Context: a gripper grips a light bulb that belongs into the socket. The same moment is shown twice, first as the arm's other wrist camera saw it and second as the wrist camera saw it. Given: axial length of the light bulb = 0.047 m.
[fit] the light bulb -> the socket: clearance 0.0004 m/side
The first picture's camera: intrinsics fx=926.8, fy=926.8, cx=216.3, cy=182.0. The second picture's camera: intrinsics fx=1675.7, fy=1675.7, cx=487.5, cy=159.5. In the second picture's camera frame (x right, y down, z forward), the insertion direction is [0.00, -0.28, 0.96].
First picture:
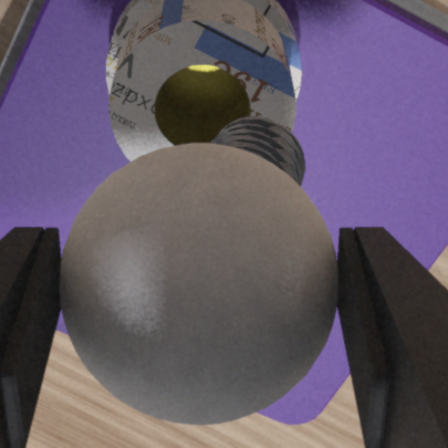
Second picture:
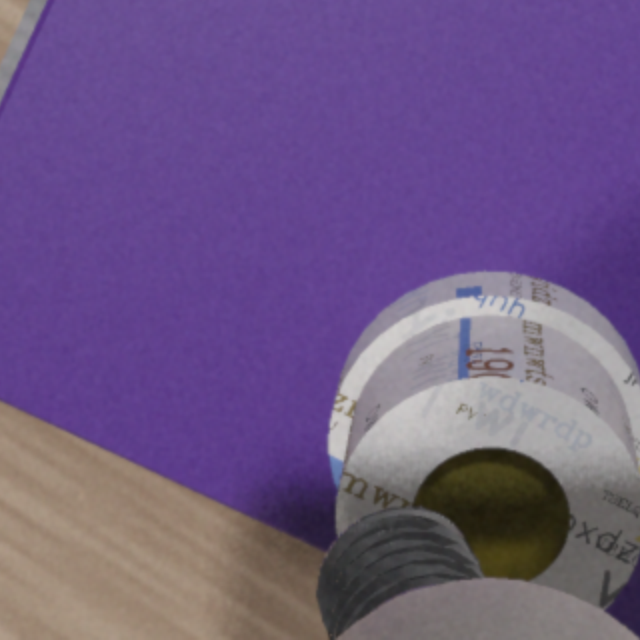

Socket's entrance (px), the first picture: (202, 110)
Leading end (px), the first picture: (258, 158)
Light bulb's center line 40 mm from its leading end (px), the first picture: (179, 323)
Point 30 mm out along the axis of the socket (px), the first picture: (199, 205)
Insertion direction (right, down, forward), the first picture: [0.00, -0.46, 0.89]
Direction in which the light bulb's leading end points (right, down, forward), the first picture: [0.25, -0.45, 0.86]
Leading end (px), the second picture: (395, 576)
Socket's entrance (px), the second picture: (490, 519)
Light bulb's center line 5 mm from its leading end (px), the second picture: (407, 607)
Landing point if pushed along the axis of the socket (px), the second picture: (402, 502)
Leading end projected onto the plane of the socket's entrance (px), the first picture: (255, 121)
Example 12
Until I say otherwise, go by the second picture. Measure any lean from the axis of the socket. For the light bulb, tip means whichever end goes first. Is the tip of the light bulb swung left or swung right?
It's swung left.
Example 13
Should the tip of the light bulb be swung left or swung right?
It should be swung right.
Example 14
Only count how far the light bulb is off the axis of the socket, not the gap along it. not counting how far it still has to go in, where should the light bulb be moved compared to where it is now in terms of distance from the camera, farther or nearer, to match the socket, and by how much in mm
farther, 1 mm
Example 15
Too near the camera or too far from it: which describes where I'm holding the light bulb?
Too near the camera.
